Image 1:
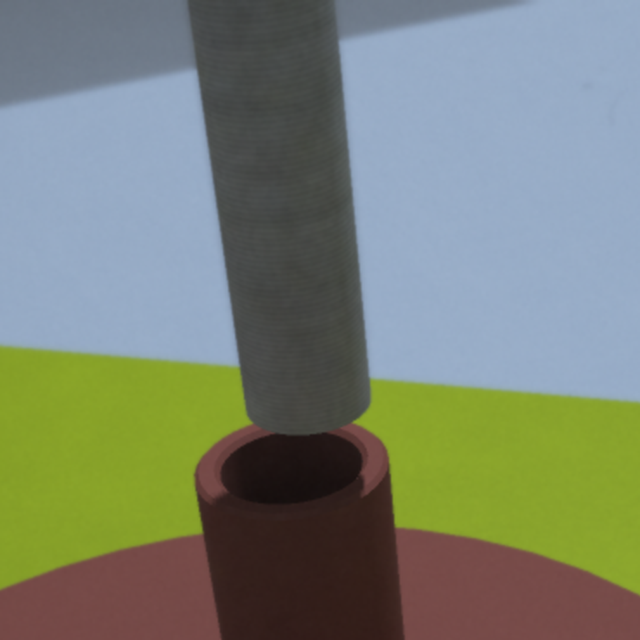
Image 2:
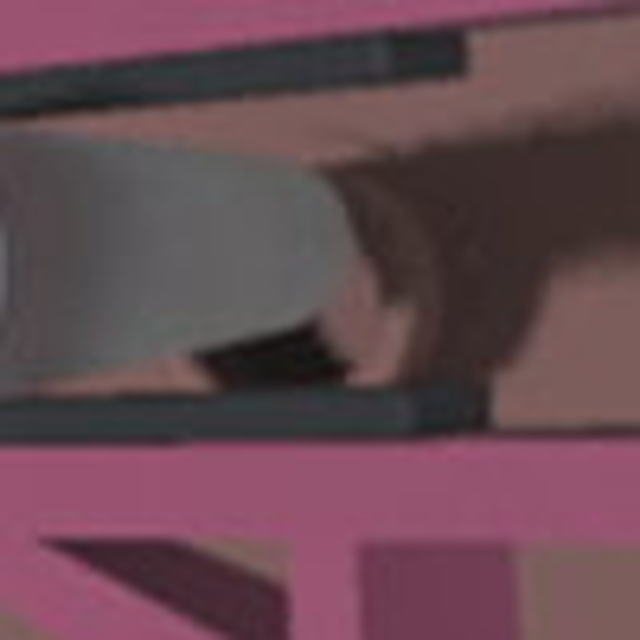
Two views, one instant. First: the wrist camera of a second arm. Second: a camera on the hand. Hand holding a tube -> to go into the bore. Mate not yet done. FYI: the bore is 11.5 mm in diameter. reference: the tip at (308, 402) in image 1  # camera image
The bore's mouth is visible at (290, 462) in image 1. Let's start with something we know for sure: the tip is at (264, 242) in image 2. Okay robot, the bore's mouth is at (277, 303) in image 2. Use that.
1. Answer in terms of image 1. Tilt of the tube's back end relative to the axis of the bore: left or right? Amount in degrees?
0°

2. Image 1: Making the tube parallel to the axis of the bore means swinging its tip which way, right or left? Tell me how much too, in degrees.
0°

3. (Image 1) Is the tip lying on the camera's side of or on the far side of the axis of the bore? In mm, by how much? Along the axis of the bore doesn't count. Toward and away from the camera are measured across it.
2.9 mm to the camera's side

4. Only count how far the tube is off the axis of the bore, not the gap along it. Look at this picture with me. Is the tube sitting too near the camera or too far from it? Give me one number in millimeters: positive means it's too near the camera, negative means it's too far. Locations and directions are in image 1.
+2.9 mm

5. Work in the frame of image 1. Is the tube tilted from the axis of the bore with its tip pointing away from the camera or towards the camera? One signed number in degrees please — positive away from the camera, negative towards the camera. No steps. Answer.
0
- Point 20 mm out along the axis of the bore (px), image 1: (260, 225)
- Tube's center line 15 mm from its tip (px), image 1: (286, 215)
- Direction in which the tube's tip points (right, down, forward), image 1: [0.09, 0.78, 0.61]
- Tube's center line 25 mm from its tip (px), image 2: (214, 246)
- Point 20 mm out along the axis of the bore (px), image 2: (240, 310)
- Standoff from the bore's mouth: 6.7 mm
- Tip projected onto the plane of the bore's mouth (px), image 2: (276, 242)
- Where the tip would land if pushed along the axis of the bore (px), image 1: (317, 477)
